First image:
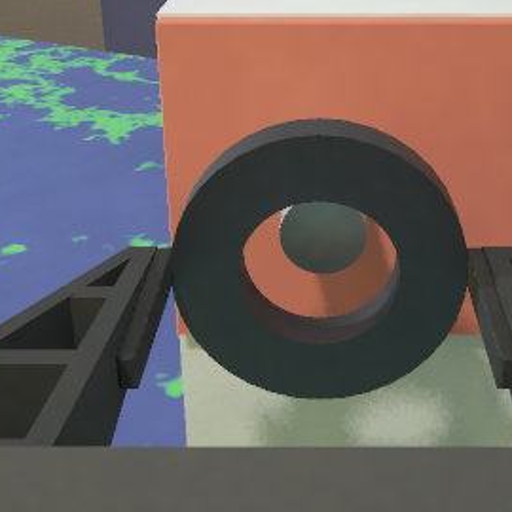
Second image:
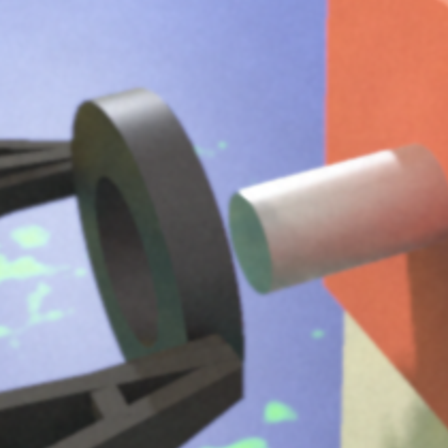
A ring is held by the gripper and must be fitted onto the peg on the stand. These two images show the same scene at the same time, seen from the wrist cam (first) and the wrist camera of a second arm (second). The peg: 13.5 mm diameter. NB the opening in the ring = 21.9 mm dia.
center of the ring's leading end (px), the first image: [319, 251]
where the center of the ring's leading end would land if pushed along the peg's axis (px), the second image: [247, 228]
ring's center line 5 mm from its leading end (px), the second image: [140, 258]
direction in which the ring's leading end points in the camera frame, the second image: [0.93, -0.27, 0.25]
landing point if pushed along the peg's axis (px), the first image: [320, 222]
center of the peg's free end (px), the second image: [249, 243]

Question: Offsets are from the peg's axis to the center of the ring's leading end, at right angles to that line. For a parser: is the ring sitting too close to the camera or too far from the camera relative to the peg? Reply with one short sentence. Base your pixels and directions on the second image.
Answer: It is too close to the camera.
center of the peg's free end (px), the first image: [323, 235]
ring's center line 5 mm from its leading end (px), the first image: [319, 268]
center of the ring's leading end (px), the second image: [178, 247]
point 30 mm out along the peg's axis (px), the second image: [23, 308]
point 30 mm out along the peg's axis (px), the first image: [321, 344]
